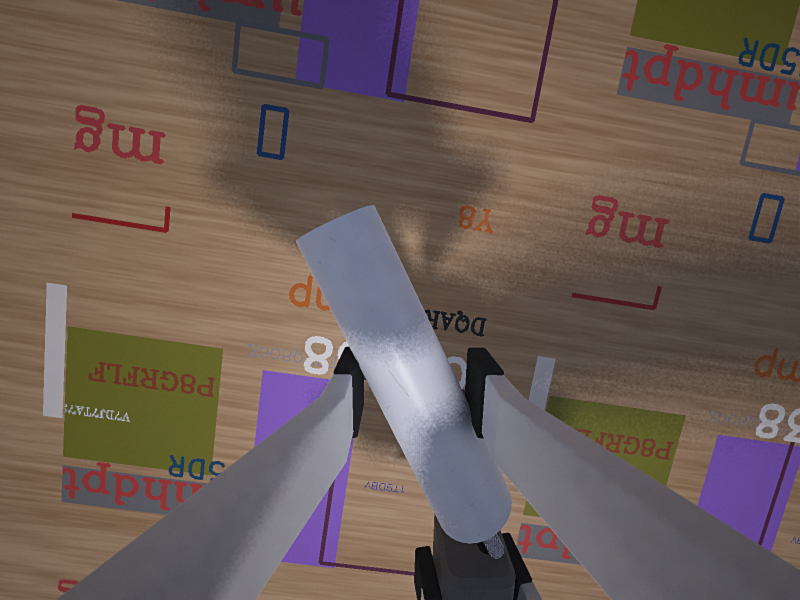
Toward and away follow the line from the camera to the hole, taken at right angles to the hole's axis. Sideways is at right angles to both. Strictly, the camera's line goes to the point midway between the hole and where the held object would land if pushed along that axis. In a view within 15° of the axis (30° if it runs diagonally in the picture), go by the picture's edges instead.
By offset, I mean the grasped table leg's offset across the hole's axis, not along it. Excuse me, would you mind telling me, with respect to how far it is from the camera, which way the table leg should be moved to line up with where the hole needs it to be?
Farther from the camera
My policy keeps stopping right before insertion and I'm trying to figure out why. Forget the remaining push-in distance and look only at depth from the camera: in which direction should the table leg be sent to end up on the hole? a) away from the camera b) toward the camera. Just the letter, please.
a
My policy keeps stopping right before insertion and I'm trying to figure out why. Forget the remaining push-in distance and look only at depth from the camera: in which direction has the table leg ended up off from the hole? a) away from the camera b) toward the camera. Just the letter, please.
b
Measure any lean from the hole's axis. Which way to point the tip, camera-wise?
Toward the camera.
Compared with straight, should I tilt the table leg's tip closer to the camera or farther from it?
Closer to the camera.
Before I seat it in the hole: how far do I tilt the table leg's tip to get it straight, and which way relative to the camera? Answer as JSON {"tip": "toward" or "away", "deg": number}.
{"tip": "toward", "deg": 11}
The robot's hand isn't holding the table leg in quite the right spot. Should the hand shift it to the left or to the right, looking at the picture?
It should shift it to the left.
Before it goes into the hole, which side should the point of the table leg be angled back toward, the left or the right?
It should be angled back toward the left.
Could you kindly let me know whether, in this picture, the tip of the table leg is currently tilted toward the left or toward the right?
The tip is tilted toward the right.
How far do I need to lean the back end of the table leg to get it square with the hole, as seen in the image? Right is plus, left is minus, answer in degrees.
23°
